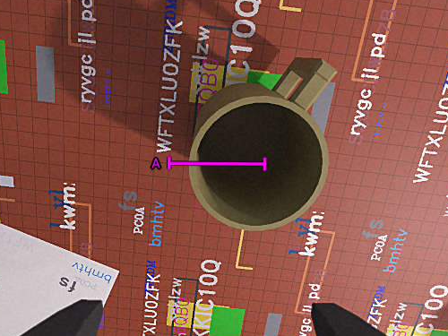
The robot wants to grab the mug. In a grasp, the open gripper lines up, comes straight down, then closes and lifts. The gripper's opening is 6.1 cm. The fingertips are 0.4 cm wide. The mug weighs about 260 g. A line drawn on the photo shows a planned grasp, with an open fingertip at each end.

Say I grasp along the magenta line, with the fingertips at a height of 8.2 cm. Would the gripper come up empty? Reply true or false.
false
